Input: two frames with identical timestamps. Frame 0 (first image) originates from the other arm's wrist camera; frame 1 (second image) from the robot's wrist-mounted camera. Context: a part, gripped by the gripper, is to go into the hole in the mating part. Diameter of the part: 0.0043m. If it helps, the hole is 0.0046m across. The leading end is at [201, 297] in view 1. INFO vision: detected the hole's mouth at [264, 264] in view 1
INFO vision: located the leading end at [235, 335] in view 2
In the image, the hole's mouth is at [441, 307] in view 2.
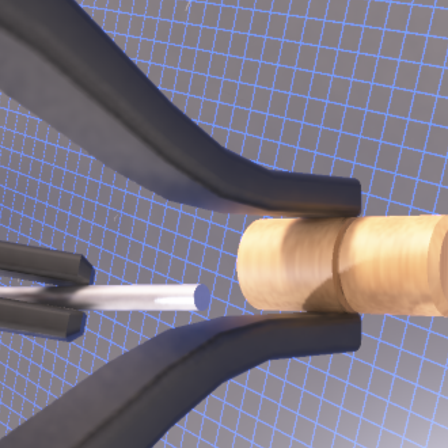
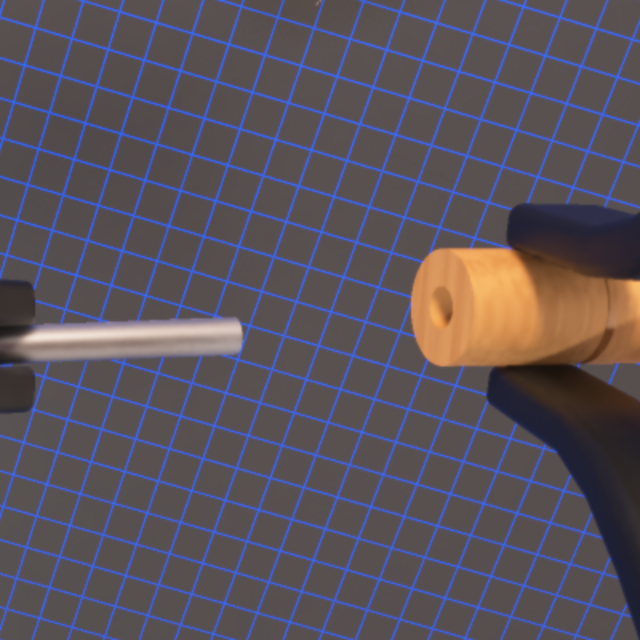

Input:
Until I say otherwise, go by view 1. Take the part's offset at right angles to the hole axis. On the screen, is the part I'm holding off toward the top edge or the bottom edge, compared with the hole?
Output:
bottom
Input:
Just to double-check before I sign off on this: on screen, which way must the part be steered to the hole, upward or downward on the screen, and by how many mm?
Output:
Upward, 5.0 mm
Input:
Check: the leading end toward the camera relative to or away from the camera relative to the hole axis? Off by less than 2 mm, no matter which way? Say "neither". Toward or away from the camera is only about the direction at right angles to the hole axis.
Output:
Away
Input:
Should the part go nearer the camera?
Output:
Yes
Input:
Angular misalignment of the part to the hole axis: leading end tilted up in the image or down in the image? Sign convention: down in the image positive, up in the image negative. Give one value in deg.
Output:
-1.6
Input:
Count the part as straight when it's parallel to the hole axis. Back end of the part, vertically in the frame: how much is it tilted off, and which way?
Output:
1.6°, down
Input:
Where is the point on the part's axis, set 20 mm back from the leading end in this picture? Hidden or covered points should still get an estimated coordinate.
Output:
[107, 297]
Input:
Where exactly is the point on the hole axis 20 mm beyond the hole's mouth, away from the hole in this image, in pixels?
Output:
[153, 263]
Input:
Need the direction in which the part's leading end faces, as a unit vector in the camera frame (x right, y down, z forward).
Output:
[0.84, -0.02, -0.53]
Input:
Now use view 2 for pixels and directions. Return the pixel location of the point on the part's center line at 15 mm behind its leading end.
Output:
[107, 341]
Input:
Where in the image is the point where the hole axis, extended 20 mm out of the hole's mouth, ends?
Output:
[262, 308]
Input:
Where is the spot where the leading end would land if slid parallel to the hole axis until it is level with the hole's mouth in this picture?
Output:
[390, 334]
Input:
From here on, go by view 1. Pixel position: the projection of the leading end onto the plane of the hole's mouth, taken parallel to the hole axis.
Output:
[302, 300]
